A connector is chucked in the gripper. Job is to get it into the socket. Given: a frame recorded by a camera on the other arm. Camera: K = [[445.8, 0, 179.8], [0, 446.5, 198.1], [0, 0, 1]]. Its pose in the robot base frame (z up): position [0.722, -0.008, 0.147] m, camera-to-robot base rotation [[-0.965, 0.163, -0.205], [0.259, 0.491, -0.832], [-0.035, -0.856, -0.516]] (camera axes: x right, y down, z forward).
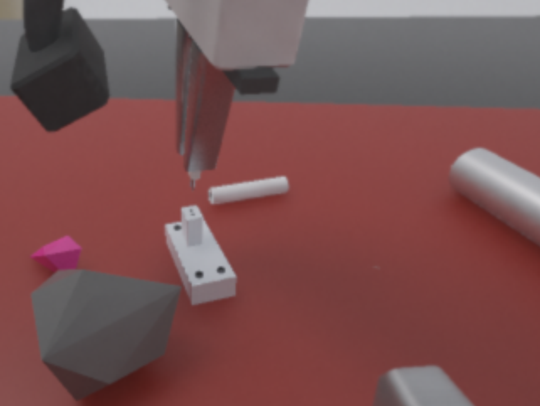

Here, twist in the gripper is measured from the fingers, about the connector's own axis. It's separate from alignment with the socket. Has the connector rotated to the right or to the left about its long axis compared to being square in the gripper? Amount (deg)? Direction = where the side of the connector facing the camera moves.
Hard to tell from this view: probably between 27 degrees left and 45 degrees right. A closer look or another angle would help.

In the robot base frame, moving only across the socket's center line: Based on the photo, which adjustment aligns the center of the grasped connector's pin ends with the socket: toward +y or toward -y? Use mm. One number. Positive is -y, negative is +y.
-11.9

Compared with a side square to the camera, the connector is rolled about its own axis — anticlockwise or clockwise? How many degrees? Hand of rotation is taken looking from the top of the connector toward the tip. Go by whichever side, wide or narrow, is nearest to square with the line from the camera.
Hard to tell from this view: somewhere between 36 degrees clockwise and 35 degrees anticlockwise. I'd look again from closer, or from another side.

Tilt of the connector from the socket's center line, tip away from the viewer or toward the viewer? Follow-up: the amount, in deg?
Unclear from this view: somewhere between 1 degree toward and 37 degrees away. A closer look or another angle would help.

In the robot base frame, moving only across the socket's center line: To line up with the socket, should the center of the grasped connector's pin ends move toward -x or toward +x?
+x

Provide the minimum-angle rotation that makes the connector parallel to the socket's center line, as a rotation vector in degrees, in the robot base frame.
[9, 3, 0]

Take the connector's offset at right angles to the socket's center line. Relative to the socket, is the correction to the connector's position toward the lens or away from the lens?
Toward the lens

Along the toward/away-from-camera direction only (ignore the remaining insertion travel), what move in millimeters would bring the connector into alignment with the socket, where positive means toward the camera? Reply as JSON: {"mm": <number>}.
{"mm": 12.5}

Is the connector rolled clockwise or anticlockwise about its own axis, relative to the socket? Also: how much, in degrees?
Unclear from this view: probably between 62 degrees clockwise and 10 degrees anticlockwise. I'd look again from closer, or from another side.

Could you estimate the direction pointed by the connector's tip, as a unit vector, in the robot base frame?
[0.06, -0.16, -0.99]
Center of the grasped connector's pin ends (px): (192, 187)
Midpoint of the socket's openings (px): (192, 212)
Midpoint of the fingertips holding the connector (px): (195, 159)
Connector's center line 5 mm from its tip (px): (192, 180)
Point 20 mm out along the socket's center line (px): (191, 176)
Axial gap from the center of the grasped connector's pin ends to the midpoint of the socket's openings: 6.7 mm
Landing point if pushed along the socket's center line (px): (192, 199)
